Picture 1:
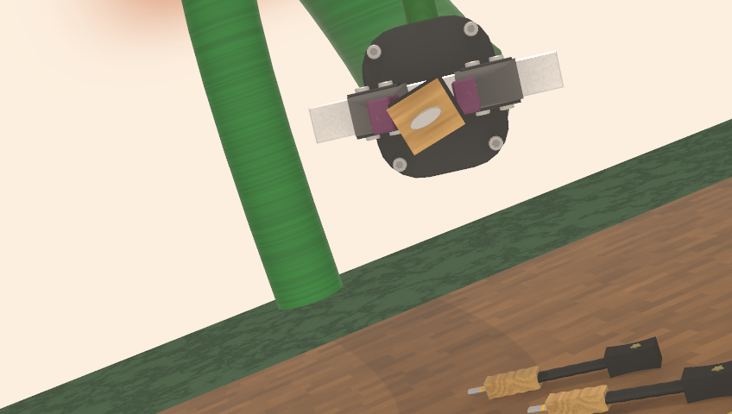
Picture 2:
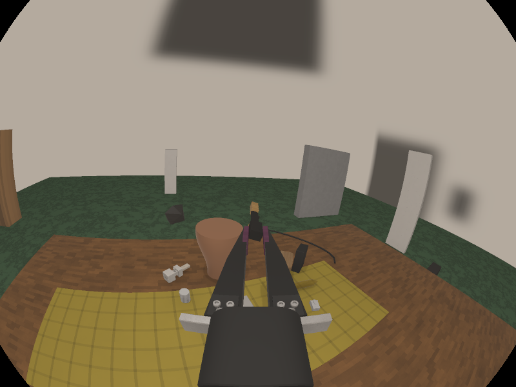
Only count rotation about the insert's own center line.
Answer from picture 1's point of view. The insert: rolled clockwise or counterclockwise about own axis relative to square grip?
Counterclockwise
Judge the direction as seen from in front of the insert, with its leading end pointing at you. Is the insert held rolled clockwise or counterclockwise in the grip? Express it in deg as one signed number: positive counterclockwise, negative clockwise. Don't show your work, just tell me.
+19
